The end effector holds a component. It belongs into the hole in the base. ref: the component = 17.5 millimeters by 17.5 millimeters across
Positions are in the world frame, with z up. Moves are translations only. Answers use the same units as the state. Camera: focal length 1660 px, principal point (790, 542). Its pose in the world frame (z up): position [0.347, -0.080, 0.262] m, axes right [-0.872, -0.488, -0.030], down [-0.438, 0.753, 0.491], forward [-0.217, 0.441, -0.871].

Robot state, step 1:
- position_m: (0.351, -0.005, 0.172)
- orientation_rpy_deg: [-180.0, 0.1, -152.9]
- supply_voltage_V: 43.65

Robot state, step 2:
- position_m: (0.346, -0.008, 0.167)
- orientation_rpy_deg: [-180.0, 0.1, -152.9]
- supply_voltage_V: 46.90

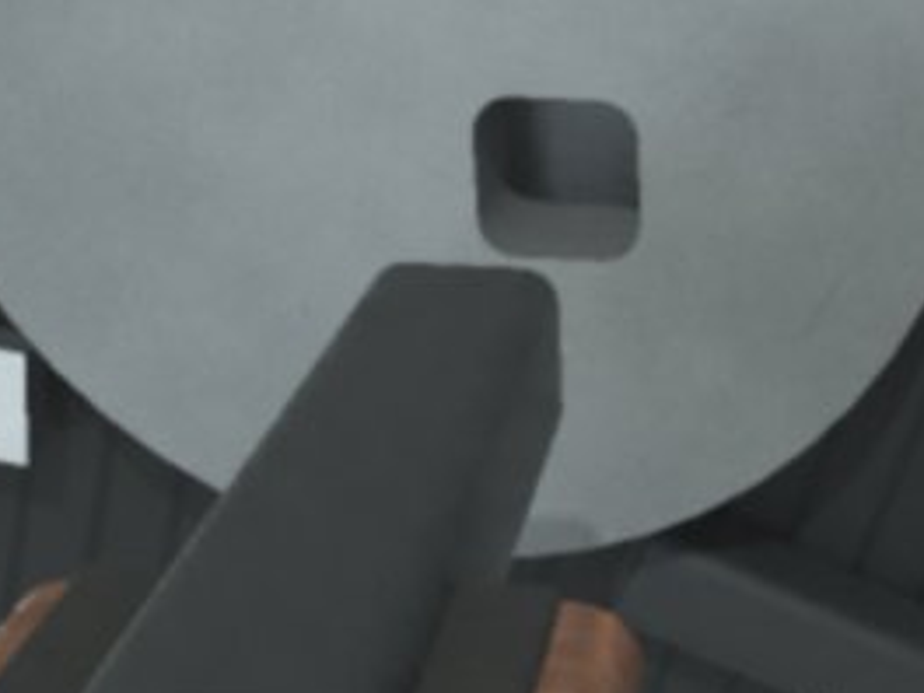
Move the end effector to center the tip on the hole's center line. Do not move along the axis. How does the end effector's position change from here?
(0.000, 0.001, 0.000)
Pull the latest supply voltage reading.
46.90 V
